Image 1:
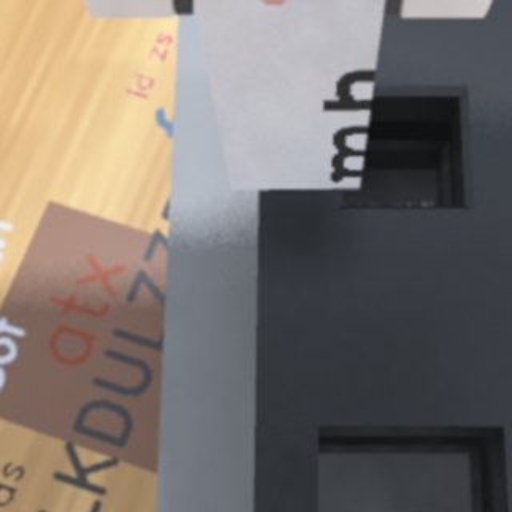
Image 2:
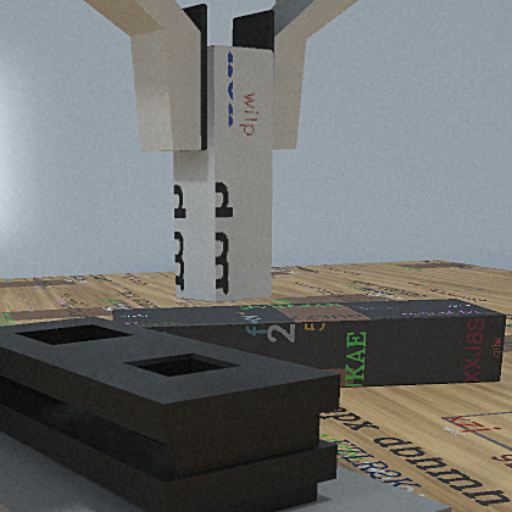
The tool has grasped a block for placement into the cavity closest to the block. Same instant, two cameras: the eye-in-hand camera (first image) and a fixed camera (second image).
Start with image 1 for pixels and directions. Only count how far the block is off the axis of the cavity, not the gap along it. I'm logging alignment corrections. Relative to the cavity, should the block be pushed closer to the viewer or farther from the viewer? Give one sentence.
It should be pushed farther from the viewer.
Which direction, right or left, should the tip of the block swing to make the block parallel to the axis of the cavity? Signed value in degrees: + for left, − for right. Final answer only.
0
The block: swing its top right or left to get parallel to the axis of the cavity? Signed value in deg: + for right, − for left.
0
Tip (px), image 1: x=294, y=131
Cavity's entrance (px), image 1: x=402, y=146
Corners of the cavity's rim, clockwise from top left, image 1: x=341, y=91, x=461, y=92, x=466, y=202, x=342, y=201
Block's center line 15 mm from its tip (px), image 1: x=292, y=60
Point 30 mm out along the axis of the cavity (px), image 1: x=437, y=1
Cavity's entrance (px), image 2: x=181, y=364
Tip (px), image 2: x=222, y=297
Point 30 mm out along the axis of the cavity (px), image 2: x=179, y=224
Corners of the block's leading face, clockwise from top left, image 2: x=175, y=297, x=229, y=293, x=271, y=297, x=215, y=302
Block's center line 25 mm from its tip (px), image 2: x=222, y=184
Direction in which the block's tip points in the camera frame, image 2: [0.02, 0.96, 0.28]
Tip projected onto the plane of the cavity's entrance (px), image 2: x=222, y=352
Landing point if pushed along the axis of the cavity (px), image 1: x=295, y=180
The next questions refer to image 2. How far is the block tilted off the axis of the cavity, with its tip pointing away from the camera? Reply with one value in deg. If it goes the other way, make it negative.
-2
